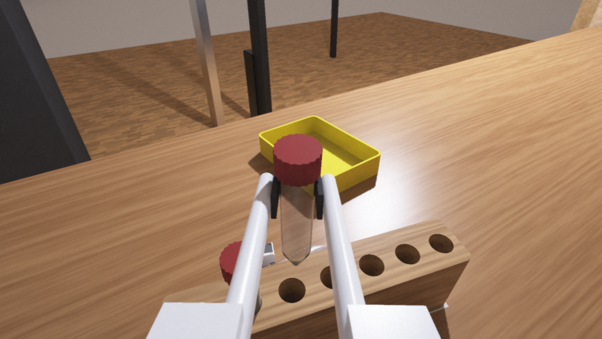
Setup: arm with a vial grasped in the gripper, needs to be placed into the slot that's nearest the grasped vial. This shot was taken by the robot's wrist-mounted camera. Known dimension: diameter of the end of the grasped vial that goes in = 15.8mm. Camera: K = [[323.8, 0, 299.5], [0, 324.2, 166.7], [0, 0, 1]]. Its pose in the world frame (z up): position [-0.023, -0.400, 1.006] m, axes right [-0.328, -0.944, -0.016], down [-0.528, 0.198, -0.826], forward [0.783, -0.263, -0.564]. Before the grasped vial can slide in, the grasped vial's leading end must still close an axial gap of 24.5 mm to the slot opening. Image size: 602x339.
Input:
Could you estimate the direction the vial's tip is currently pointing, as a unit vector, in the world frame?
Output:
[0.13, -0.01, -0.99]

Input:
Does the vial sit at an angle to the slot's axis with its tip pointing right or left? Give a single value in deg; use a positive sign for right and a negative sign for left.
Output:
0

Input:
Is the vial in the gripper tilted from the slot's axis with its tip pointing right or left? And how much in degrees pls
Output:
0°

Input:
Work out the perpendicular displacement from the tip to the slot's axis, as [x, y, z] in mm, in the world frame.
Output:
[-1.4, 2.9, -0.1]

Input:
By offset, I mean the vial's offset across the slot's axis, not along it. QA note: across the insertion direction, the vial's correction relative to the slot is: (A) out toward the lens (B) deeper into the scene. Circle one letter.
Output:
A

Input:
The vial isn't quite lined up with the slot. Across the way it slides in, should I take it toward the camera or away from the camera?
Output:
toward

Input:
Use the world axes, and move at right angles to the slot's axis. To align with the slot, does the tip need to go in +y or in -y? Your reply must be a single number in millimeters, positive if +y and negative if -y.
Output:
+2.9
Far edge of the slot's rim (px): [292, 277]
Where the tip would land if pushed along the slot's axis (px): [295, 286]
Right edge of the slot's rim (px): [305, 289]

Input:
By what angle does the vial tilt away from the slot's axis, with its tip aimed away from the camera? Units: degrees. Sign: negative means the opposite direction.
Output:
+2

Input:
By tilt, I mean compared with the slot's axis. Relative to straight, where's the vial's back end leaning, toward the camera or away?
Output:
It's leaning toward the camera.
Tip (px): [296, 262]
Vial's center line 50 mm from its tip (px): [297, 202]
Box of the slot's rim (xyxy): [278, 277, 305, 303]
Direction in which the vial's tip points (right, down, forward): [-0.02, 0.75, 0.67]
